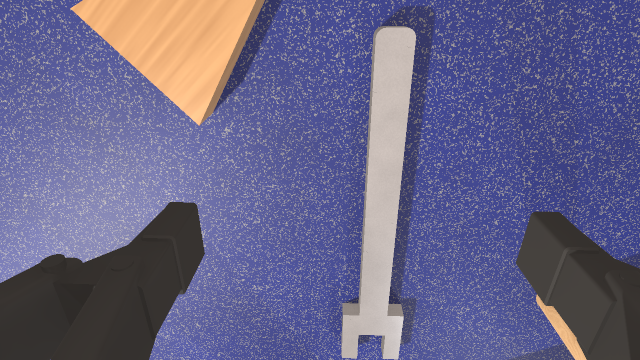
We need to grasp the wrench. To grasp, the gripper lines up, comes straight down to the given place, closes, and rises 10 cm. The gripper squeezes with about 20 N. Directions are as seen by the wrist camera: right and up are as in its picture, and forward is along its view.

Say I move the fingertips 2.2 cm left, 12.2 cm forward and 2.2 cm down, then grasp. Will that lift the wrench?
No.
